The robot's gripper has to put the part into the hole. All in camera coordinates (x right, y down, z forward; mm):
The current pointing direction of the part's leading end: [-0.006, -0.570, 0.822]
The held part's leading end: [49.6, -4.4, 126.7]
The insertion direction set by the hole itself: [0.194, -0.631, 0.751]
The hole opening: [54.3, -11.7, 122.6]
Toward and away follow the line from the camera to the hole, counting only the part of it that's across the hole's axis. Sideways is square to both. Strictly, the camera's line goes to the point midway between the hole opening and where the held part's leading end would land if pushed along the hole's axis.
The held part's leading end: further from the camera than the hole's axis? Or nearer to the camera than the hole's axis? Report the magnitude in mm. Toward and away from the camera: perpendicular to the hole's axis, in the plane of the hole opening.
further, 5.9 mm
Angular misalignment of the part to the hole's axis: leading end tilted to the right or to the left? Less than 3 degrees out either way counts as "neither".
left
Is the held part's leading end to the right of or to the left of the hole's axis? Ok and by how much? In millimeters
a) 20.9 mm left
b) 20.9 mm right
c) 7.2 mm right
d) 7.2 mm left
d
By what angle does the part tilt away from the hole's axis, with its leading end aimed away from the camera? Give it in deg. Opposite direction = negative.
0
